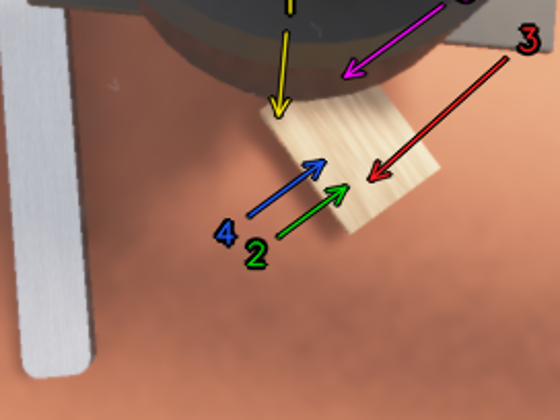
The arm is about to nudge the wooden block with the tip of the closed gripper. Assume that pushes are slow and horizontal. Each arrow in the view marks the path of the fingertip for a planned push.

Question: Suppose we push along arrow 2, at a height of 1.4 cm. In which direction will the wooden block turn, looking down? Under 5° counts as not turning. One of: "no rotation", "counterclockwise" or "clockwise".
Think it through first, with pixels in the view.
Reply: The push goes from (278, 236) to (345, 187).
In the view, it goes mostly right.
The center of mass is at (347, 140).
The push's line passes below the center of mass.
Pushing right, below the center of mass, turns it counterclockwise.
Answer: counterclockwise
